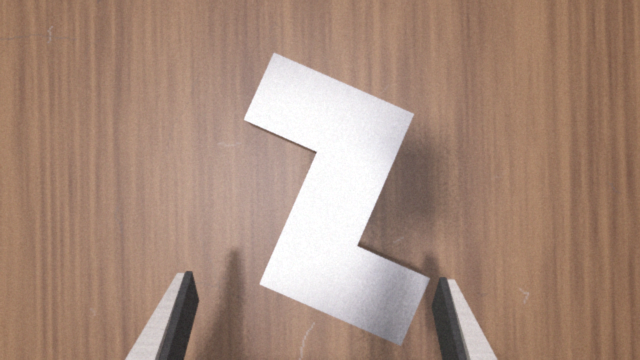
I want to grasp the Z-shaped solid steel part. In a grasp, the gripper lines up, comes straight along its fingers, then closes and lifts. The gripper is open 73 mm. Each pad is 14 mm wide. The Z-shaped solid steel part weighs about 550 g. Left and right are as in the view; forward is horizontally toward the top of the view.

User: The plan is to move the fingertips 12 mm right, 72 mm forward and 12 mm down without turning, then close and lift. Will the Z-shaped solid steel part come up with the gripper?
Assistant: No.
